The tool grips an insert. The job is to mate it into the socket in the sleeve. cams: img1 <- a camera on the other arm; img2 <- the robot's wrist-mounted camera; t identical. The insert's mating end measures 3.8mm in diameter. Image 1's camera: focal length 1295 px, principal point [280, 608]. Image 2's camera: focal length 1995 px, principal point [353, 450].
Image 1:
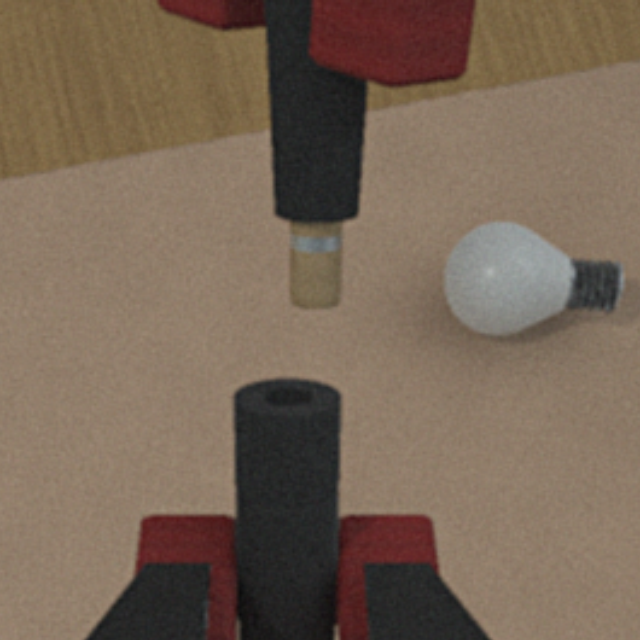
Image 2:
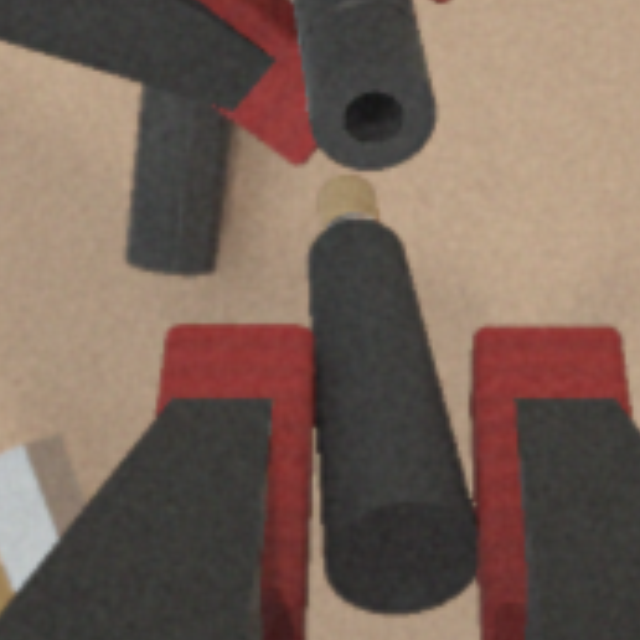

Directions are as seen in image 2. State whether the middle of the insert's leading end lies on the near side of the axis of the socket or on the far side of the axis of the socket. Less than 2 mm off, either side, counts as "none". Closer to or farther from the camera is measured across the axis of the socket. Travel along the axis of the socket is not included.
none
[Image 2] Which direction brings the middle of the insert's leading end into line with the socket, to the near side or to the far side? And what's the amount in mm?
0.3 mm to the near side
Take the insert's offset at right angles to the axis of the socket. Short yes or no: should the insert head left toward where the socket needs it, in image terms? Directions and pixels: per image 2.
No
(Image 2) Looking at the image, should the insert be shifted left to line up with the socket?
No
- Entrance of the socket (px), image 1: [287, 396]
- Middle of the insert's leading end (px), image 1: [315, 302]
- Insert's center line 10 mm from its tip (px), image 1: [317, 164]
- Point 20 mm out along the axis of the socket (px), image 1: [288, 131]
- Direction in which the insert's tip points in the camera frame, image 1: [0.00, 0.87, 0.50]
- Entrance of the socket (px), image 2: [373, 118]
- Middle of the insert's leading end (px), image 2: [346, 197]
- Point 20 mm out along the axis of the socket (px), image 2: [407, 302]
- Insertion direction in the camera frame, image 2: [-0.09, -0.67, 0.73]
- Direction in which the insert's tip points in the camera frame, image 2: [-0.09, -0.67, 0.73]
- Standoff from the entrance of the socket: 8.1 mm
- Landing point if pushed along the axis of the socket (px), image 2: [335, 127]
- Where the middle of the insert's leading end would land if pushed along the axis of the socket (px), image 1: [314, 404]
